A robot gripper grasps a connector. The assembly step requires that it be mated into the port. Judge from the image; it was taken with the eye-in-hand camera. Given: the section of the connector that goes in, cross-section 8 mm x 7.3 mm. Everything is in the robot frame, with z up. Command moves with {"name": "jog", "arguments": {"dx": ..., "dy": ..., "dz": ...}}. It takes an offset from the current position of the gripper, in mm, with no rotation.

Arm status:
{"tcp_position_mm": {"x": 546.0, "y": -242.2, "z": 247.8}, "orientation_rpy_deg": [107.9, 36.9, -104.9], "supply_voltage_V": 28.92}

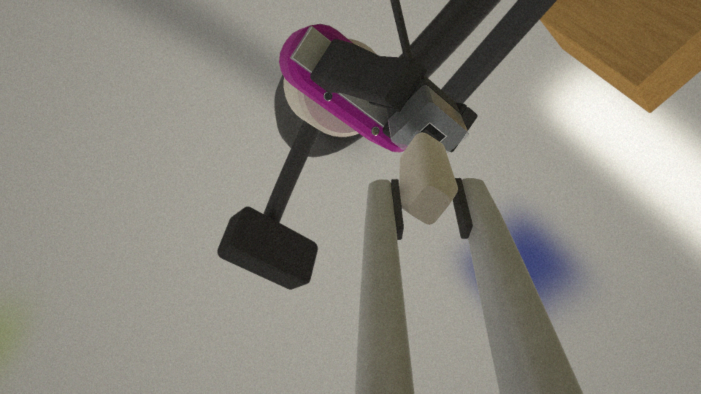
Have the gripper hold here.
{"name": "jog", "arguments": {"dx": 0.0, "dy": 0.0, "dz": 0.0}}
